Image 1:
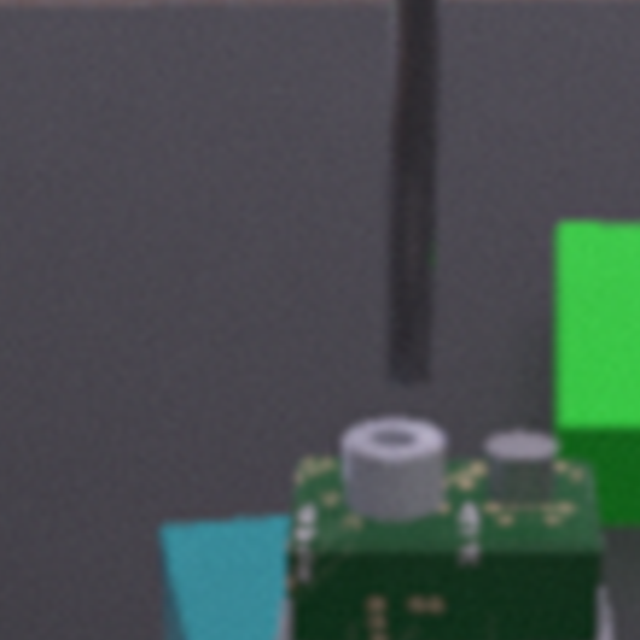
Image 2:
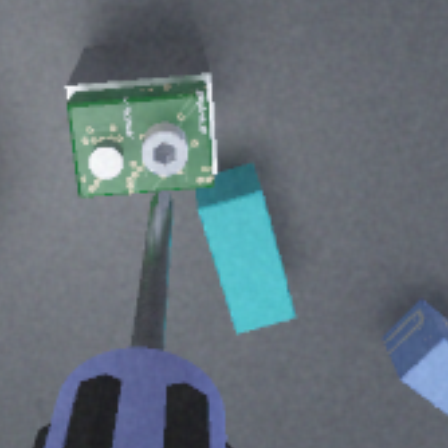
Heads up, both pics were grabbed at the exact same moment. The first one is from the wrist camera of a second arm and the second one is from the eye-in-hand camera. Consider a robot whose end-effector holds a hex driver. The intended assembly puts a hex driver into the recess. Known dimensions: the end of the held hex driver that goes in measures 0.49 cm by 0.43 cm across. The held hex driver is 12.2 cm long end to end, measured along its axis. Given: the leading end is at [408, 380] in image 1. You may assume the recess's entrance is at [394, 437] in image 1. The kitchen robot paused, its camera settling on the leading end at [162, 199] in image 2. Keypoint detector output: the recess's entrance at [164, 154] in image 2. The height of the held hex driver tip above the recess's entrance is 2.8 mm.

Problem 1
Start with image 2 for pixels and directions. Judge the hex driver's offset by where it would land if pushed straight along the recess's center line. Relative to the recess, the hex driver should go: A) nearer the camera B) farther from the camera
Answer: A
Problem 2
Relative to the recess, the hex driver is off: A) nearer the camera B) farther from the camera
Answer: B
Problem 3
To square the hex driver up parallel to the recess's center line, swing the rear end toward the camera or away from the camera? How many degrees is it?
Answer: away, 2.0°
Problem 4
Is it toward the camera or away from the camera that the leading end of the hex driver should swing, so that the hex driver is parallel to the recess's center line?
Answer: toward
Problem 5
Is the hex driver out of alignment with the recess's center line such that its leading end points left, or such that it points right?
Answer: right
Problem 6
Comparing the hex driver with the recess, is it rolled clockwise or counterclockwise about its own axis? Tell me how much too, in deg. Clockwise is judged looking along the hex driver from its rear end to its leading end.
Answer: Hard to tell from this view: somewhere between 6.0° counterclockwise and 36.0° counterclockwise. I'd look again from closer, or from another side.
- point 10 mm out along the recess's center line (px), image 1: [392, 344]
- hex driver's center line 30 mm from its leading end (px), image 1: [414, 99]
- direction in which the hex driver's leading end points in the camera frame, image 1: [-0.10, 0.89, 0.45]
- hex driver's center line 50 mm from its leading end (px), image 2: [151, 310]
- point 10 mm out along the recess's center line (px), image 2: [165, 170]
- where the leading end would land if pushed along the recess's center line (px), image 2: [162, 194]
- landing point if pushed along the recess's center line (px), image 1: [408, 404]
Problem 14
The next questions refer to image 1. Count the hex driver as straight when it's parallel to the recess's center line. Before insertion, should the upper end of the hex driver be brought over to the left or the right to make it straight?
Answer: left
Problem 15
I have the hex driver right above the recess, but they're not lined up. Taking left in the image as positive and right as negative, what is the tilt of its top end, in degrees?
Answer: -1.7°
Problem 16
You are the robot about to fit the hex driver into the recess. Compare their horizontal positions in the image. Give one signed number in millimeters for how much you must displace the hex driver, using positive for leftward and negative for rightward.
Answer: +2 mm
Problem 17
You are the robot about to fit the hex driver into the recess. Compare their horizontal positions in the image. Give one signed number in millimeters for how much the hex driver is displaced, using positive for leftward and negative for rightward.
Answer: -2 mm
